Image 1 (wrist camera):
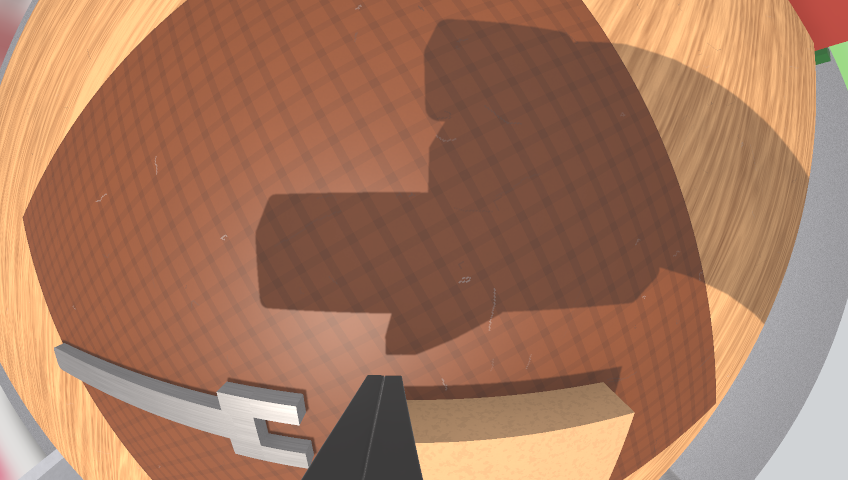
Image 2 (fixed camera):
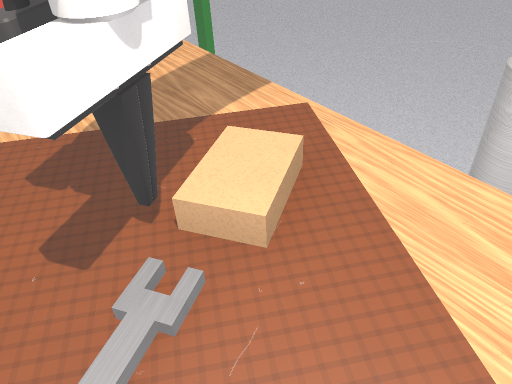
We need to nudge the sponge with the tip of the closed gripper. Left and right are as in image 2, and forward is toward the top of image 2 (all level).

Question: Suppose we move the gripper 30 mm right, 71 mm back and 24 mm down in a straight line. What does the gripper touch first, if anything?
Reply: The wrench
